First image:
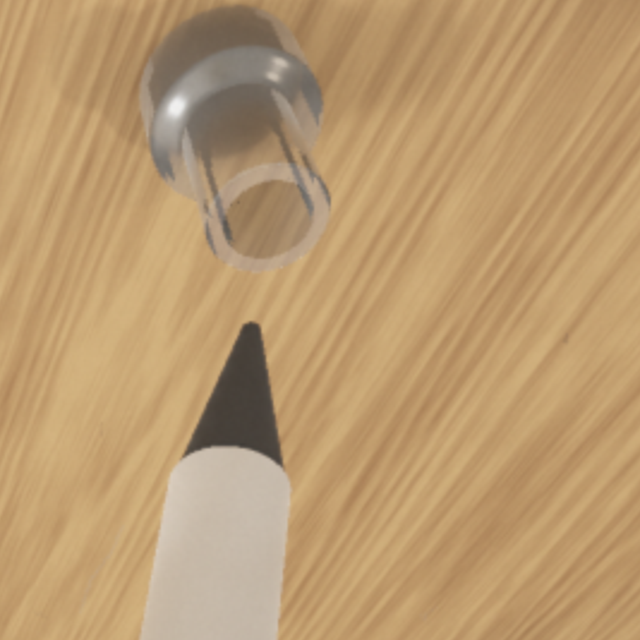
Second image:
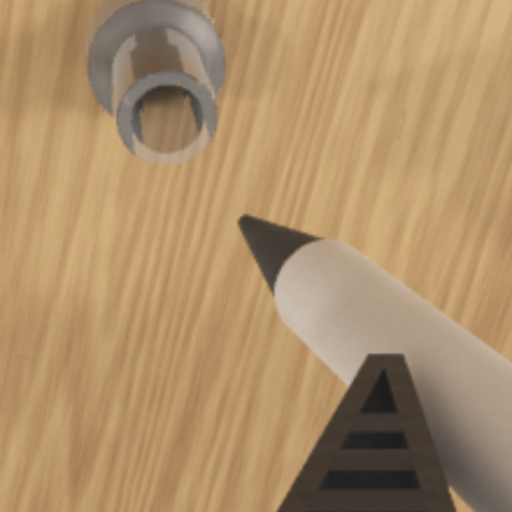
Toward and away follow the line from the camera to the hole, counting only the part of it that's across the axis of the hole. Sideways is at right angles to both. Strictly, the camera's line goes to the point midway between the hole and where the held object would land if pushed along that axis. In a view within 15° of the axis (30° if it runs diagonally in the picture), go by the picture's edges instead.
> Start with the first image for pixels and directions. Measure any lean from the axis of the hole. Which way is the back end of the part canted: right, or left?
It's canted left.
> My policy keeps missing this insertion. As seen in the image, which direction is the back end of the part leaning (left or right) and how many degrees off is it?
Left, 14.3 degrees
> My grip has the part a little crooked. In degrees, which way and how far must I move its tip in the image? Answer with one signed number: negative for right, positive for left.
14.3°
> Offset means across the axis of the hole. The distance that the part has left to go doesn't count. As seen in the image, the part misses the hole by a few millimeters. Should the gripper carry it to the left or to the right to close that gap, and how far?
To the right, 6.2 mm
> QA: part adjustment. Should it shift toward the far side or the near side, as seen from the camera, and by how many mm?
Far side, 7.5 mm
